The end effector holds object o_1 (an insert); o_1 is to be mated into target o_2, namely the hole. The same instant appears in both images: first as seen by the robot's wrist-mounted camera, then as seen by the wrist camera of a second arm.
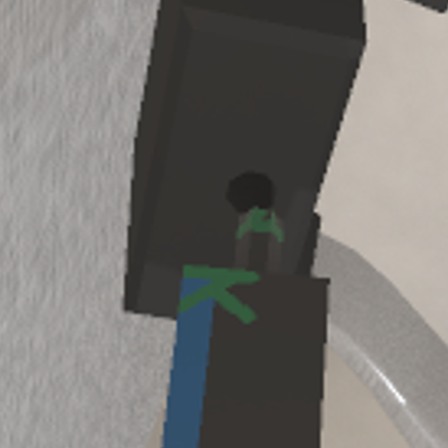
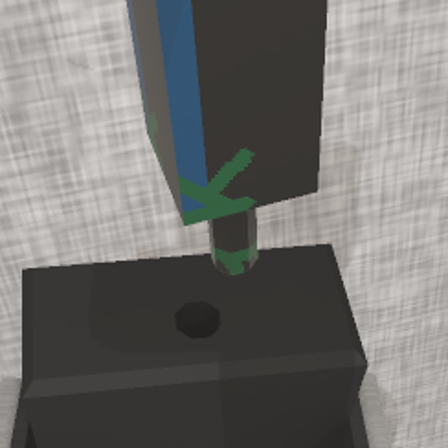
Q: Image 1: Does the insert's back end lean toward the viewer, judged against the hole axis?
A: No
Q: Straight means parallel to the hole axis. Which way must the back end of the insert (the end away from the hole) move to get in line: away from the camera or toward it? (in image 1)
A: Toward it
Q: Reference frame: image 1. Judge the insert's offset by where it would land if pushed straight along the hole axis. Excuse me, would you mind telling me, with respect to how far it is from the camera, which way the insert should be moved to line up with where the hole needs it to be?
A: Farther from the camera
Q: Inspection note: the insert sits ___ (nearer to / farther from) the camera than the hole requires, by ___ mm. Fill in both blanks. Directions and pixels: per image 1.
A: Nearer to, 3.5 mm
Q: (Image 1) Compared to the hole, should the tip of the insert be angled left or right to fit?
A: Left.
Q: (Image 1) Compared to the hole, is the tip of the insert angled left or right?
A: Right.
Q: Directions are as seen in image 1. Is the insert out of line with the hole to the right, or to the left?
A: right
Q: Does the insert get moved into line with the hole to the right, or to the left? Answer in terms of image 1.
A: left
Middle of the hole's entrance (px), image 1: [251, 193]
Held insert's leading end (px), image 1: [260, 225]
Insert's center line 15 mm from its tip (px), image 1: [250, 336]
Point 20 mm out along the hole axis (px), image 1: [252, 320]
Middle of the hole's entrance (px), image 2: [198, 319]
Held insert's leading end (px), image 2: [234, 259]
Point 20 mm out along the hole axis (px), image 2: [202, 188]
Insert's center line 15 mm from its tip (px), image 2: [227, 140]
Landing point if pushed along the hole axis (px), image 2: [229, 317]
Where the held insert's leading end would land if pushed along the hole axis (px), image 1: [260, 164]
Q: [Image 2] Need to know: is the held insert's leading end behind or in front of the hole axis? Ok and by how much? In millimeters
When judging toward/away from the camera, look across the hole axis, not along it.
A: 0.6 mm behind
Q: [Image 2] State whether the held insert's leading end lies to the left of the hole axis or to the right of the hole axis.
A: Right
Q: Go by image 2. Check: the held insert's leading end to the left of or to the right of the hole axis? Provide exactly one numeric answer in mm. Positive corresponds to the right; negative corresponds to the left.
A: +3.5
